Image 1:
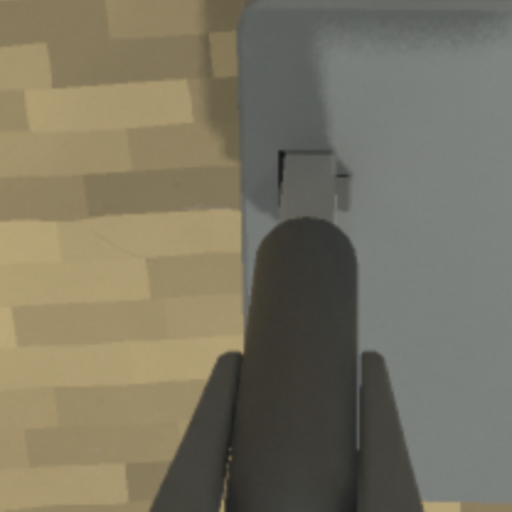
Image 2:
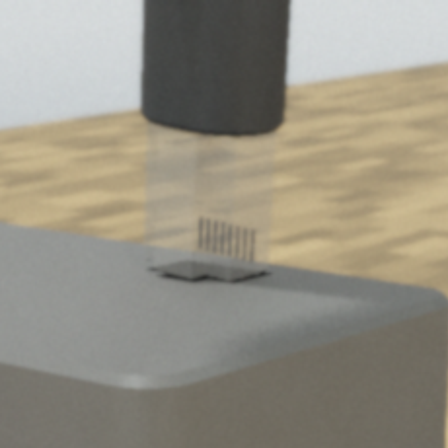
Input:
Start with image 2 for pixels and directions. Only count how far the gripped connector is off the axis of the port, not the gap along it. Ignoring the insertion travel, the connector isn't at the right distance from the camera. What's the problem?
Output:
It's too close to the camera.

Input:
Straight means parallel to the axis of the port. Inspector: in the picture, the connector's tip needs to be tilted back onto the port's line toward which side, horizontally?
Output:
Right

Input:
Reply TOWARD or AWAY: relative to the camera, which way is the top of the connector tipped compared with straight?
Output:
TOWARD

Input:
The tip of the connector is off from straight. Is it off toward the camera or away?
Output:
away

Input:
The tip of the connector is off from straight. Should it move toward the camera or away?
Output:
toward
